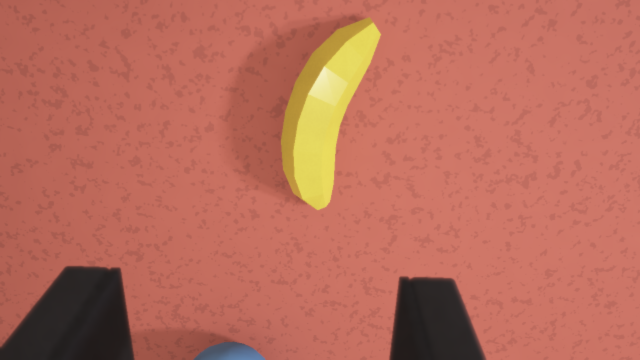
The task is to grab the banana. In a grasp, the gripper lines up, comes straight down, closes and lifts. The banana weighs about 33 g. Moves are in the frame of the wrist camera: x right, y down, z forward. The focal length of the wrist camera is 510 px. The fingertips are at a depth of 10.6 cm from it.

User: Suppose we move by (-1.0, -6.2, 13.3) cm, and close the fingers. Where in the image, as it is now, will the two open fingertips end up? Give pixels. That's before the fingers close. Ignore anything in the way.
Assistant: (213, 106) and (330, 110)

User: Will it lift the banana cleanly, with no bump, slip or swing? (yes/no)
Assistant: no
